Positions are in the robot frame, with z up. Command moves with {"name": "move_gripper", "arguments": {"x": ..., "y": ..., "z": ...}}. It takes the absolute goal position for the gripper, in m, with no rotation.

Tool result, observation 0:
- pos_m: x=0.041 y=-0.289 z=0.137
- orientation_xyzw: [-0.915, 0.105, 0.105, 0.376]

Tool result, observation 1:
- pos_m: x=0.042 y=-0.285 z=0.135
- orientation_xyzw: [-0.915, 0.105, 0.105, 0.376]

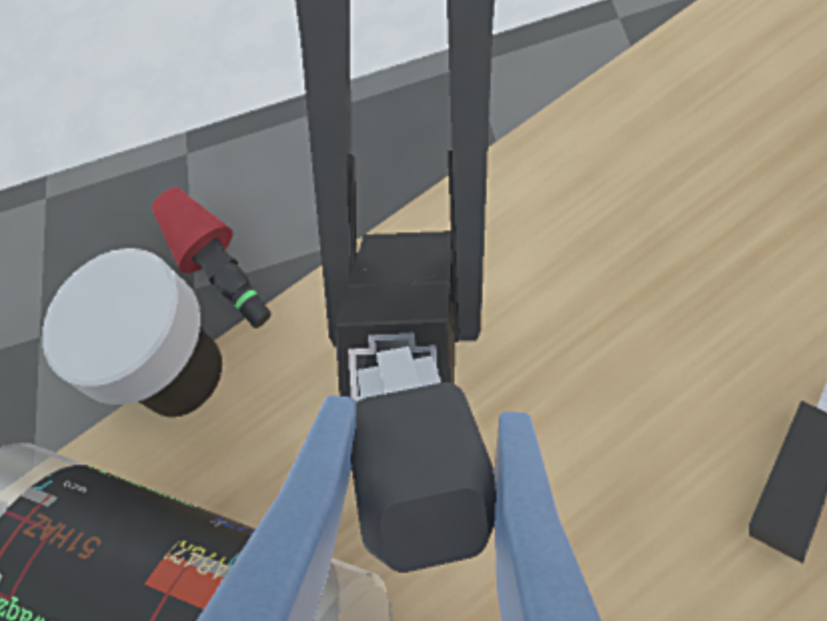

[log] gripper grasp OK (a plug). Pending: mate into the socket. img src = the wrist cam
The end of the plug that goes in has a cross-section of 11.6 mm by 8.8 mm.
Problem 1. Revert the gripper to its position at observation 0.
{"name": "move_gripper", "arguments": {"x": 0.041, "y": -0.289, "z": 0.137}}

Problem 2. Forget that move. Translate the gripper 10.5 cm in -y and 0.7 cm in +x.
{"name": "move_gripper", "arguments": {"x": 0.049, "y": -0.390, "z": 0.135}}
